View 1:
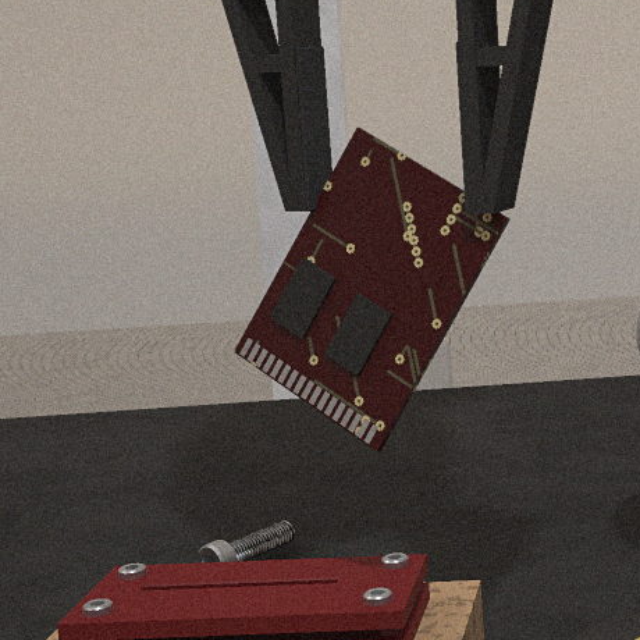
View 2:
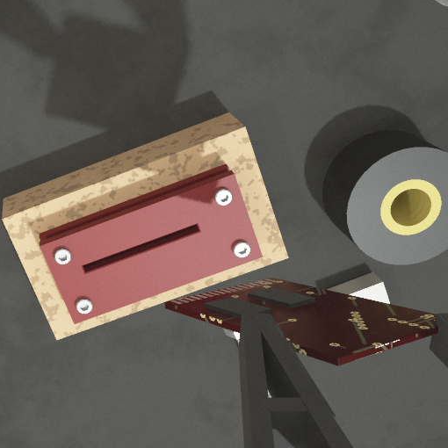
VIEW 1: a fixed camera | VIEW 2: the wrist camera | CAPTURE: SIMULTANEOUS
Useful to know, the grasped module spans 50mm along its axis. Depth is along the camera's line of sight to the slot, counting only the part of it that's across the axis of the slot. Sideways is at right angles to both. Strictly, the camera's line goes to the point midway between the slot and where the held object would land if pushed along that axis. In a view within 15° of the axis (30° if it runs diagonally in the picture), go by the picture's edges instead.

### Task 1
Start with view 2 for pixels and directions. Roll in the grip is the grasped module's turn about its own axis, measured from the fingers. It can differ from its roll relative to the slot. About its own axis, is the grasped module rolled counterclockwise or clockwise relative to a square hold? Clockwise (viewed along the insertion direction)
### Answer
Counterclockwise

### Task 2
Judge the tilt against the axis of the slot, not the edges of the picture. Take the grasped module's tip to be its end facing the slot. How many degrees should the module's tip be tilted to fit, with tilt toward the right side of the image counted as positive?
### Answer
32°

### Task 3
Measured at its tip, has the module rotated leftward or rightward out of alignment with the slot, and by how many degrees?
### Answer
Leftward, 32°

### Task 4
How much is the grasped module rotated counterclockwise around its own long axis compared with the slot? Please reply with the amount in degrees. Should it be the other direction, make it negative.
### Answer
-22

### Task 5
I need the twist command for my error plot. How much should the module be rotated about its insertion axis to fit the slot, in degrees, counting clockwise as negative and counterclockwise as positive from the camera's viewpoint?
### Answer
22°

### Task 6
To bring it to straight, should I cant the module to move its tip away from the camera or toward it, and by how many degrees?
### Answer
Tip toward the camera, 3°

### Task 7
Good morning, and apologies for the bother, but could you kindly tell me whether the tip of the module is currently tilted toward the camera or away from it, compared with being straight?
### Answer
Away
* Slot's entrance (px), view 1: (239, 583)
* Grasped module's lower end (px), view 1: (305, 401)
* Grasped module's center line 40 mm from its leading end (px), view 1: (407, 217)
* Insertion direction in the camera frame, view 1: [0.04, 0.99, 0.14]
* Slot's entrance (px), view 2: (140, 249)
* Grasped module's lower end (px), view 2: (220, 292)
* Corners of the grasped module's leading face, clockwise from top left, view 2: (164, 301), (271, 277), (272, 283), (164, 308)
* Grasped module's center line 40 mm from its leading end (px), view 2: (357, 329)
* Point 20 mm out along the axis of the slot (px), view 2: (152, 280)
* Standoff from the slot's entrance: 35.8 mm
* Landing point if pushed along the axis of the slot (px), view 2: (189, 233)
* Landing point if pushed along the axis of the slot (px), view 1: (319, 582)
